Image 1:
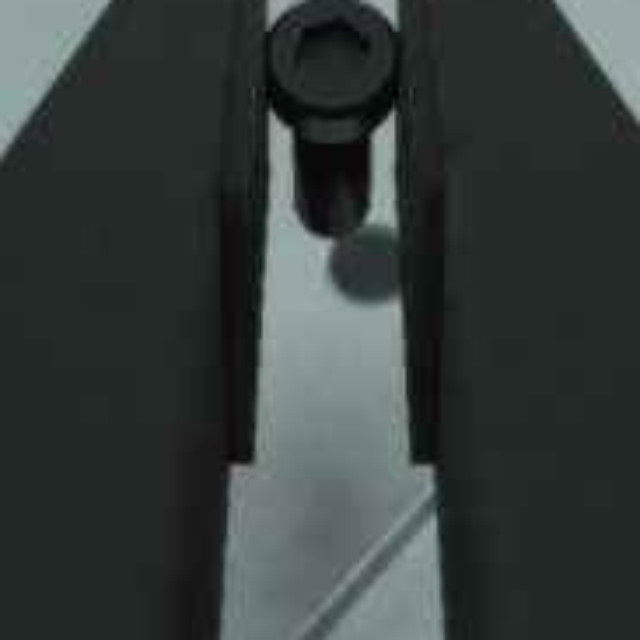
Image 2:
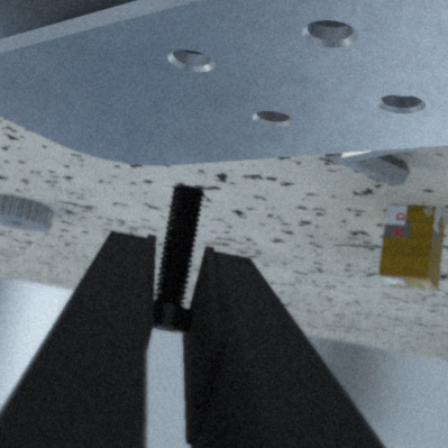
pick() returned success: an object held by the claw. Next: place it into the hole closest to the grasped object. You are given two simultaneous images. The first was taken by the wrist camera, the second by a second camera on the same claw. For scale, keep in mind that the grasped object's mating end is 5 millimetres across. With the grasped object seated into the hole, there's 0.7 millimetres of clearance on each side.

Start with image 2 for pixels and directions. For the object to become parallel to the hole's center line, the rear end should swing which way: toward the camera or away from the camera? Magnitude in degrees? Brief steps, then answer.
If it were straight, the object would be seen about 75° from end-on
It's seen about 75° from end-on
Its rear end leans 75 - 75 = 0°
Answer: 0°
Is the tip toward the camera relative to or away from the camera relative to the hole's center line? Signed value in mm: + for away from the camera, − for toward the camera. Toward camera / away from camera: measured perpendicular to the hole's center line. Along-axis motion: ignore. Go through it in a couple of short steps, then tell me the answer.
Image 2: tip at (189, 189), hole at (191, 61)
Image 1: tip at (332, 206), hole at (369, 257)
Let g be the gap along the axis, d the offset away from image 2's camera, and s the offset to the right in image 2
s ≈ 3.3 mm
In image 2 it looks 18.7 mm out along the axis: 0.91 g + 0.41 d - 0.01 s = 18.7
In image 1 it looks 3.2 mm out along the axis: 0.36 g + 0.92 d - 0.13 s = 3.2
Solving: g = 22.8 mm, d = -5.0 mm
Answer: -5.0
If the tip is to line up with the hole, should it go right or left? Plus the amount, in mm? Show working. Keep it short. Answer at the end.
Tip at (189, 189), hole at (191, 61)
Gap along the axis ≈ 22.8 mm
Pushed straight in, it lands at (213, 51)
Its miss has a component of 20.3 px right
Scale that way ≈ 6.19 px/mm
Offset = 20.3 / 6.19 = 3.3 mm
Answer: left, 3.3 mm
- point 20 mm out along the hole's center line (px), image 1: (374, 149)
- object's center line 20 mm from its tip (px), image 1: (332, 65)
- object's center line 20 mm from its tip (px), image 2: (166, 318)
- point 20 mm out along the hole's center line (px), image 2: (170, 176)
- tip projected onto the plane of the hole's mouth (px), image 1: (332, 323)
